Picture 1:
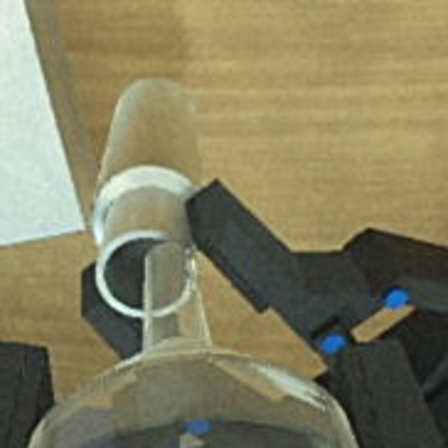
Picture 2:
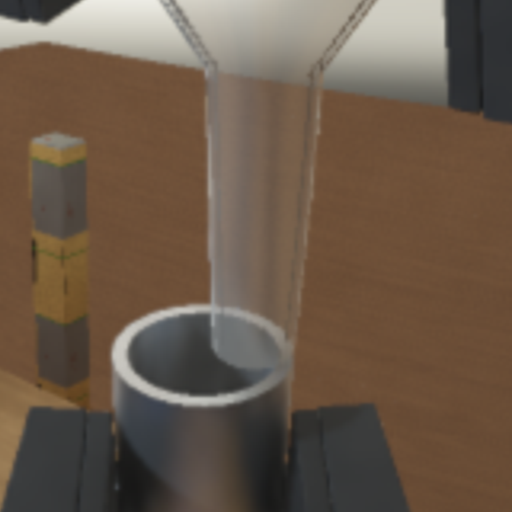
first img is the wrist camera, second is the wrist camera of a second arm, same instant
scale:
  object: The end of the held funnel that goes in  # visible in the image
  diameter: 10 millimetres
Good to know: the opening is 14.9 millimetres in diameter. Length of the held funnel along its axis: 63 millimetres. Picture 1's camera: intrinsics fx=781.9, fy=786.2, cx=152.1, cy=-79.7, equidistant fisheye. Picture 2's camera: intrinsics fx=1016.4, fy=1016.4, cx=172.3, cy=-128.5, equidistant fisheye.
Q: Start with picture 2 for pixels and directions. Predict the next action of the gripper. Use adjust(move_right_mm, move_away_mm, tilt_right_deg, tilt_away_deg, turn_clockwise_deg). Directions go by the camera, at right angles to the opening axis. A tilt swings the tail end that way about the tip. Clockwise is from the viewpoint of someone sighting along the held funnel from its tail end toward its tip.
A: adjust(-4.9, -0.4, 0, 5, 0)
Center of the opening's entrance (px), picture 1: (146, 275)
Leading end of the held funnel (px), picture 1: (168, 262)
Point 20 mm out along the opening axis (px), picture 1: (142, 332)
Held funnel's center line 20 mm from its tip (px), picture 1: (175, 326)
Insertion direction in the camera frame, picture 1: [0.02, -0.02, 1.00]
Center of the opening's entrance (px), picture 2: (202, 352)
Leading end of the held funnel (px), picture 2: (253, 343)
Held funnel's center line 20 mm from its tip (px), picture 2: (261, 169)
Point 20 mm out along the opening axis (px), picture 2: (204, 170)
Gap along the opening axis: 0.9 mm
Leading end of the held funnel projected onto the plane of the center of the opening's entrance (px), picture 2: (253, 350)
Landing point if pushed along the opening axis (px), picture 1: (168, 260)
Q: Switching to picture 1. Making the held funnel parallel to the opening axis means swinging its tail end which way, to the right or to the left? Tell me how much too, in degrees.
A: Left, 3 deg
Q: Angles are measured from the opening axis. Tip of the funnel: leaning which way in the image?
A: Left
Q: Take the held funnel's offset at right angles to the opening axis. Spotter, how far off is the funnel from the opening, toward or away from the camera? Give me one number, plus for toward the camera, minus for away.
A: +3.2 mm
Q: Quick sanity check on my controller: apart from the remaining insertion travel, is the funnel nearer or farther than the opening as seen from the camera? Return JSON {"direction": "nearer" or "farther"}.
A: {"direction": "nearer"}
